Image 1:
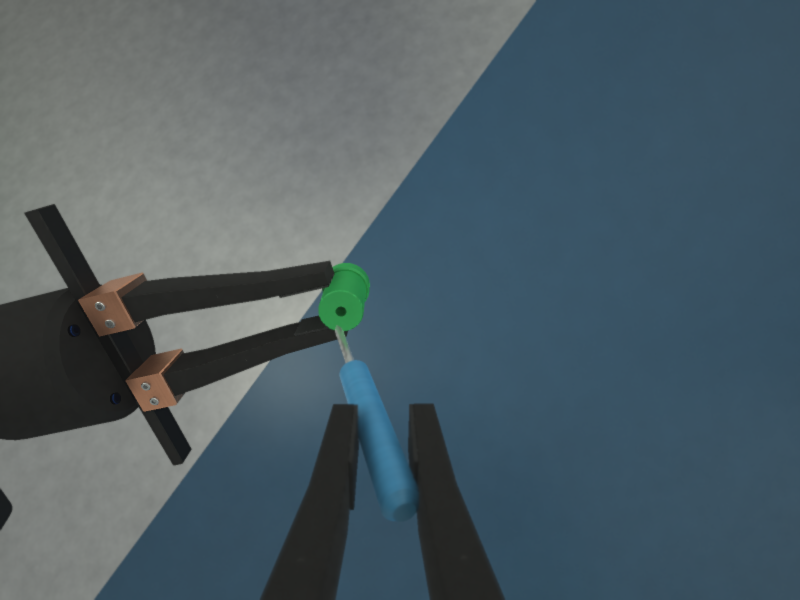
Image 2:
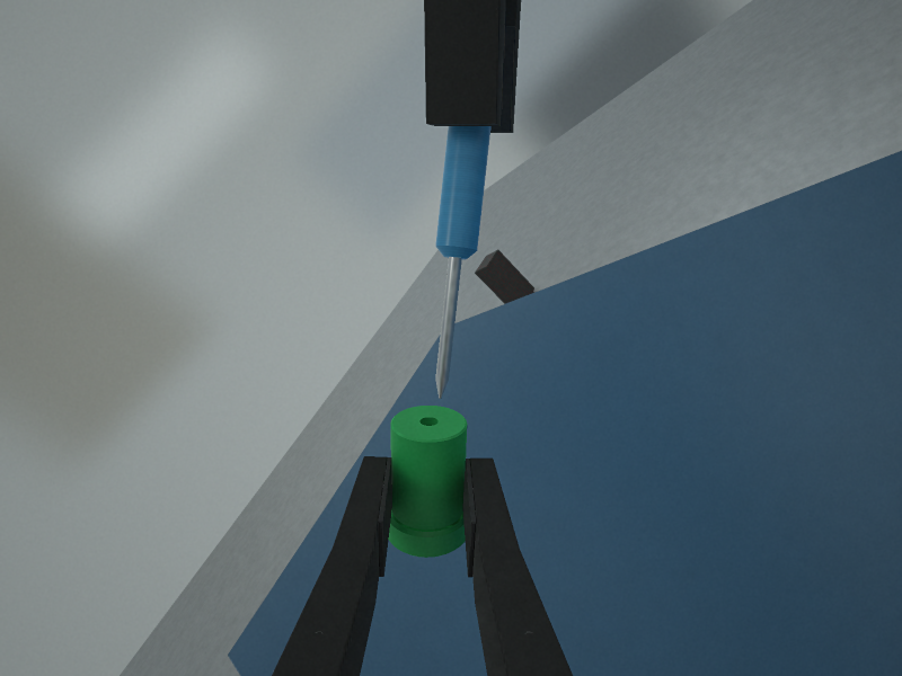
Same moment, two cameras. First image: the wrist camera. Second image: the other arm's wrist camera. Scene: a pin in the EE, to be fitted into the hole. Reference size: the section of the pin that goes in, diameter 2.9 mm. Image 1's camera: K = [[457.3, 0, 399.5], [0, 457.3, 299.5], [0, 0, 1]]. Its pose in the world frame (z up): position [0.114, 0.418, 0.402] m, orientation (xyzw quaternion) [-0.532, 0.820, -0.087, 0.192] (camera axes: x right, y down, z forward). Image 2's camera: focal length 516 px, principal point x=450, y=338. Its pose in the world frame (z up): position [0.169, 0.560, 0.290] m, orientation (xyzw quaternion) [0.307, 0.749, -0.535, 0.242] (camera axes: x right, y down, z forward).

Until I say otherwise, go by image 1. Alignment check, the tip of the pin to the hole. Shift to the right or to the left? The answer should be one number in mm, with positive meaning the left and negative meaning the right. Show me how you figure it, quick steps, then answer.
Tip at x=336, y=325, hole at x=340, y=311
Gap along the axis ≈ 6.5 mm
Pushed straight in, it lands at x=338, y=318
Its miss has a component of 1.0 px to the left
Scale that way ≈ 2.6 px/mm
Offset = 1.0 / 2.6 = 0.4 mm
Final answer: -0.4
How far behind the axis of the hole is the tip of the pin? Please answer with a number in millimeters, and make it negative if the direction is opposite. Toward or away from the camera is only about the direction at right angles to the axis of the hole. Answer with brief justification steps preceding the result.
Image 1: tip at x=336, y=325, hole at x=340, y=311
Image 2: tip at x=440, y=398, hole at x=429, y=421
Let g be the gap along the axis, d the offset away from image 1's camera, and s the offset to the right in image 1
s ≈ -0.4 mm
In image 1 it looks 5.4 mm out along the axis: 0.42 g + 0.91 d = 5.4
In image 2 it looks 5.0 mm out along the axis: 0.89 g - 0.22 d + 0.41 s = 5.0
Solving: g = 6.5 mm, d = 2.9 mm
Final answer: 2.9
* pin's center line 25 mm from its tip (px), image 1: x=349, y=359
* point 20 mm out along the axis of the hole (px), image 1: x=335, y=335
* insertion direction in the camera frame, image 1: [-0.03, -0.39, 0.92]
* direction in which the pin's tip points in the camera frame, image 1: [-0.28, -0.40, 0.87]
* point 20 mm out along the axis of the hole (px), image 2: x=430, y=338
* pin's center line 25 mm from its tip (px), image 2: x=452, y=286
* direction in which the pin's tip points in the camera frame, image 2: [-0.11, 0.99, 0.08]
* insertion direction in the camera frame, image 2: [-0.03, 0.95, 0.32]
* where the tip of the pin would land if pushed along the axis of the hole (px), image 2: x=439, y=425
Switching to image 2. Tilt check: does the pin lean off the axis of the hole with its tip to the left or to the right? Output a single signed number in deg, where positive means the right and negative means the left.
-5
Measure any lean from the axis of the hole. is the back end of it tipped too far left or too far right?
right
